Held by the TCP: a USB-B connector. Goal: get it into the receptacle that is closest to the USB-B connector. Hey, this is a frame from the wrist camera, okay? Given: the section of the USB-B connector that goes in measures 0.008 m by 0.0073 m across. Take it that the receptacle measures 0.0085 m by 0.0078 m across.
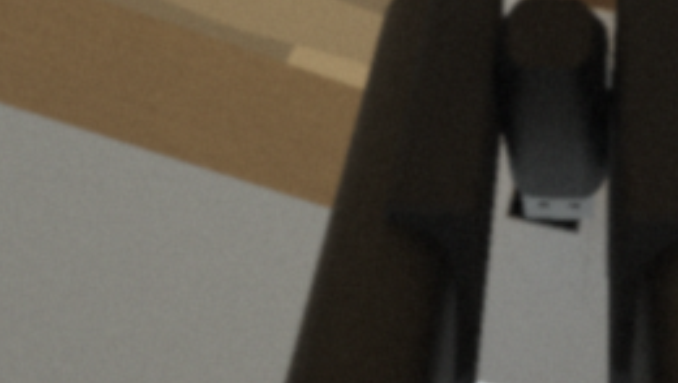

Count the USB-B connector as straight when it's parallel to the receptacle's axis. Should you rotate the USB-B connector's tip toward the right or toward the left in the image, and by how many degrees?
Toward the left, 2°
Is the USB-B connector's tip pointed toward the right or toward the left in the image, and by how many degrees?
Toward the right, 2°
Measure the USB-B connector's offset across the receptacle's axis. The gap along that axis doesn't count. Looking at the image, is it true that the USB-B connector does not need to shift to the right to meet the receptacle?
Yes
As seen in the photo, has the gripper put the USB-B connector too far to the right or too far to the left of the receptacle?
It has put it too far to the right.
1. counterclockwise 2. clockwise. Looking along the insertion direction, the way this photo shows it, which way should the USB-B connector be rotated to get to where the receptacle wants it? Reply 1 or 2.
2
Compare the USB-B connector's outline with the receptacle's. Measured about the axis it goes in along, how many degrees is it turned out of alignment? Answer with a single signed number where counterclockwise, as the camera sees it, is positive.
+10 degrees
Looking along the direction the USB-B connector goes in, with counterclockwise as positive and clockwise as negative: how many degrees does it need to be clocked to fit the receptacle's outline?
-10°
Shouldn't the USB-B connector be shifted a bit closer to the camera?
No
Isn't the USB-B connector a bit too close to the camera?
Yes
